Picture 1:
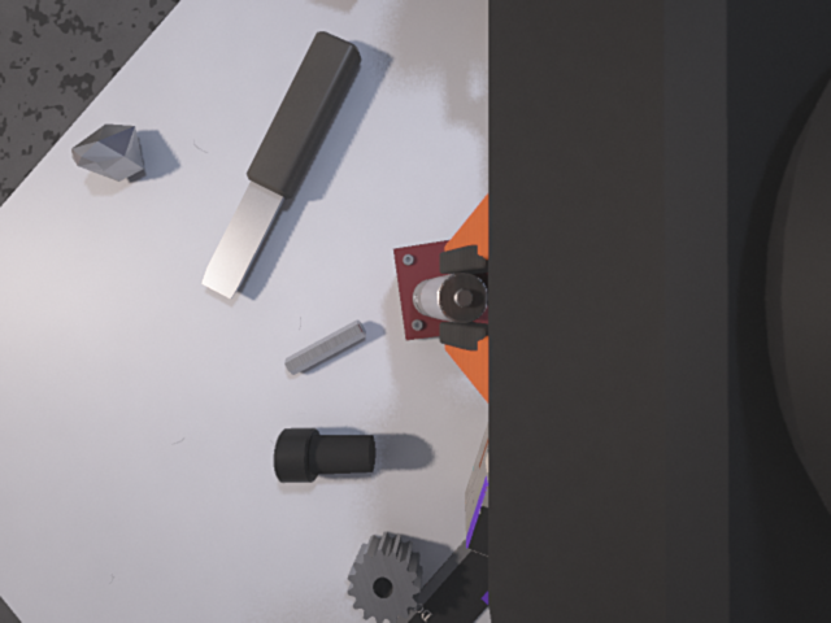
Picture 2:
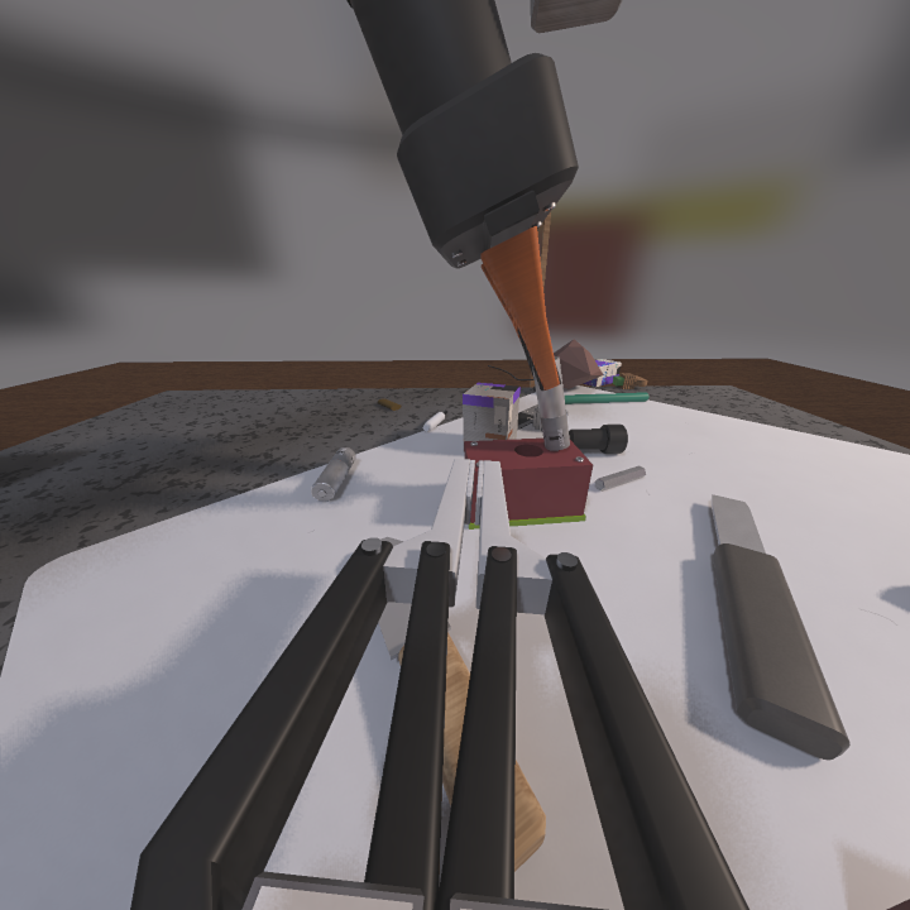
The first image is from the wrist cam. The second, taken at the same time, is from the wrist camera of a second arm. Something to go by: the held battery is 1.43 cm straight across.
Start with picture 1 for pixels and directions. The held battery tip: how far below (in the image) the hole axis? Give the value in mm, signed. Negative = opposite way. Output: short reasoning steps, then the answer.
Leading end at [431, 297], hole at [475, 288]
Gap along the axis ≈ 1.7 mm
Pushed straight in, it lands at [431, 298]
Its miss has a component of 9.3 px toward the bottom of the picture
Scale that way ≈ 2.58 px/mm
Offset = 9.3 / 2.58 = 3.6 mm
So: 3.6
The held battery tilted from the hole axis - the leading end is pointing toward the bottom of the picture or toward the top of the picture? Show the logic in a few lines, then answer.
Leading end at [431, 297]
50 mm back along its center line: [463, 297]
If it were straight, that would be at [419, 291]
The difference has a component of 6.9 px toward the bottom of the picture
At about 3.63 px/mm, that's 6.9 / 3.63 = 1.9 mm
Its tail end leans asin(1.9 / 50) = 2° that way, so its leading end points toward the top of the picture
So: Up
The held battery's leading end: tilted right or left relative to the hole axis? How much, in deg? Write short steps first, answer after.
Leading end at [431, 297]
50 mm back along its center line: [463, 297]
If it were straight, that would be at [419, 291]
The difference has a component of 43.1 px right
At about 3.65 px/mm, that's 43.1 / 3.65 = 11.8 mm
Its tail end leans asin(11.8 / 50) = 14° that way, so its leading end points left
So: 14° left
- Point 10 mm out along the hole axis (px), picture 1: [476, 286]
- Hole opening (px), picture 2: [528, 450]
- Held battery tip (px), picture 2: [557, 445]
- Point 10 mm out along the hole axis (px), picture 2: [530, 434]
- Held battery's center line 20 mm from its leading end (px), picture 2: [552, 413]
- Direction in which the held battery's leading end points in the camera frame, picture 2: [0.23, 0.89, 0.40]
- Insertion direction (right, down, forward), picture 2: [0.00, 0.89, 0.45]
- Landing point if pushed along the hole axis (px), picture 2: [557, 448]
